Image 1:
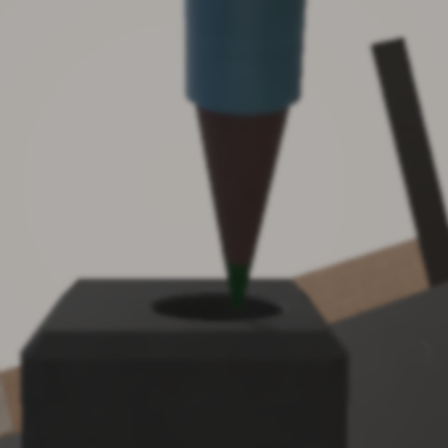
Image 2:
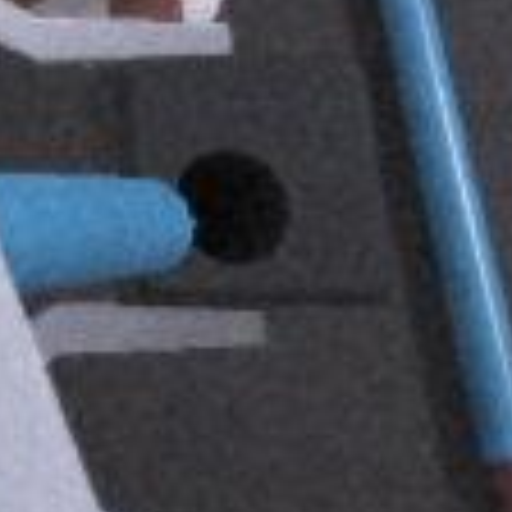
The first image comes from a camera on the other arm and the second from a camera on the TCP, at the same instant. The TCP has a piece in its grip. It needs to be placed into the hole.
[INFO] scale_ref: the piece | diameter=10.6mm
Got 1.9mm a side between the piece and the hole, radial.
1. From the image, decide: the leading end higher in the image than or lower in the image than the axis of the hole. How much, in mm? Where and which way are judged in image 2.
lower, 1.8 mm
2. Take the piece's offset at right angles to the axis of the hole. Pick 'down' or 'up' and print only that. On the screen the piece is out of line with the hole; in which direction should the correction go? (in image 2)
up
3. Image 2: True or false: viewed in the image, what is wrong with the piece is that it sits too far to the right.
False
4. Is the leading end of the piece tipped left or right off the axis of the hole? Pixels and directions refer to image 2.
right
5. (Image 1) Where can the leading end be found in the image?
(237, 305)
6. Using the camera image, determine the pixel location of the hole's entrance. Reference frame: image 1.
(218, 305)
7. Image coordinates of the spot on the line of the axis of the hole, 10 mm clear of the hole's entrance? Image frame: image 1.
(218, 214)
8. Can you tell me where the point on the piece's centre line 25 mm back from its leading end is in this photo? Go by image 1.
(243, 71)
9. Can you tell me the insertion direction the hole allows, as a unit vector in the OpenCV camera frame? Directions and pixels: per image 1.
[0.00, 1.00, 0.07]
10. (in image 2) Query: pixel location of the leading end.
(192, 222)
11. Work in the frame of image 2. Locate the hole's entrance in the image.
(231, 207)
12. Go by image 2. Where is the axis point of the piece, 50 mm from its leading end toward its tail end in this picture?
(79, 229)
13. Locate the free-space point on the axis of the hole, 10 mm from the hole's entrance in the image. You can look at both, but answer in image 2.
(246, 208)
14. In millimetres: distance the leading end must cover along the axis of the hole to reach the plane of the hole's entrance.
1.2 mm
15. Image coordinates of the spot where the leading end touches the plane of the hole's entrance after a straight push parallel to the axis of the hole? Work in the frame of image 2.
(190, 221)
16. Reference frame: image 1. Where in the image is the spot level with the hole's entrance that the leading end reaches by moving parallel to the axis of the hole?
(237, 316)
